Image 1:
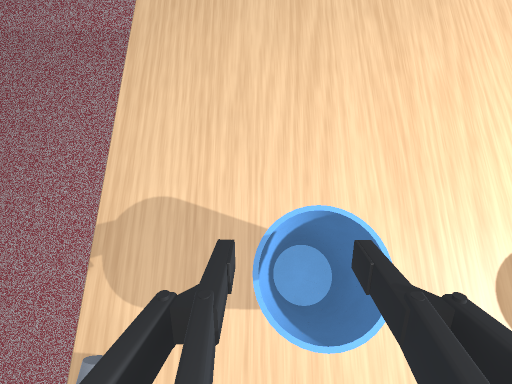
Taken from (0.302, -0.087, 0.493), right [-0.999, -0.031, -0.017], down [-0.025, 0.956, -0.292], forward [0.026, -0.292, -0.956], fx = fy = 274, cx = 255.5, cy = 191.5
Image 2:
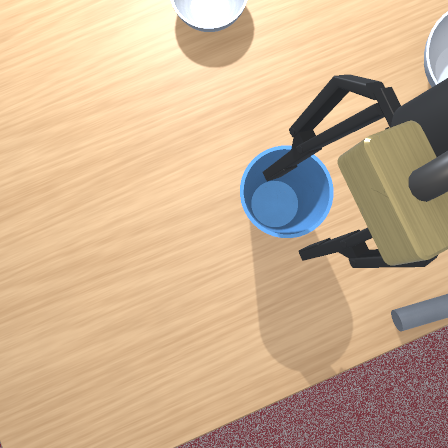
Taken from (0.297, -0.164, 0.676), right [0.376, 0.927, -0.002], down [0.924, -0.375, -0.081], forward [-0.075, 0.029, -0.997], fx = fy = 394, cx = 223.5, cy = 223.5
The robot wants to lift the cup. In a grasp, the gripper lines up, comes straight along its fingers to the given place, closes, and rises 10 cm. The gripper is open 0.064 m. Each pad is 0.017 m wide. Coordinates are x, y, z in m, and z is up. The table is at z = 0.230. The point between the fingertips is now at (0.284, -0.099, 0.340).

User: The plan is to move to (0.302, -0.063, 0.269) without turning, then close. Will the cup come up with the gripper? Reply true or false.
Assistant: false

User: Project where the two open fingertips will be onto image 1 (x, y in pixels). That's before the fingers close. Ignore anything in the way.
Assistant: (217, 307) and (301, 308)
